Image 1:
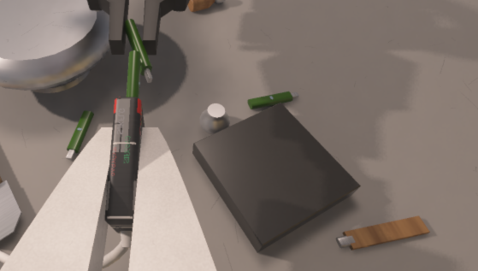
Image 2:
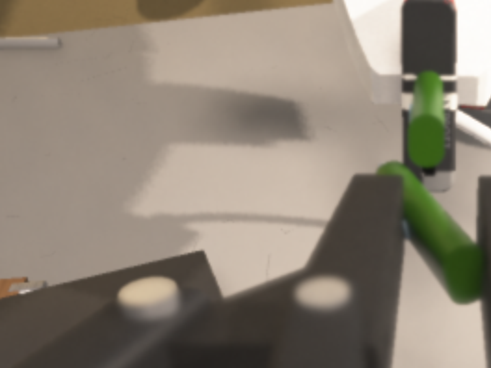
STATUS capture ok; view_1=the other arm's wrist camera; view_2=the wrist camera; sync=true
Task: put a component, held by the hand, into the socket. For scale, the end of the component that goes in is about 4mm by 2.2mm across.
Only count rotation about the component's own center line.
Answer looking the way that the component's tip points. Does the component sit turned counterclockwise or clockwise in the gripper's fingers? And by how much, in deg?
counterclockwise, 13 deg
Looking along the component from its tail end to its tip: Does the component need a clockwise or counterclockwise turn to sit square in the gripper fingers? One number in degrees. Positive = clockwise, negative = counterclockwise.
13
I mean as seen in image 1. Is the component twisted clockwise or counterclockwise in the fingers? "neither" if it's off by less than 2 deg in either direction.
clockwise
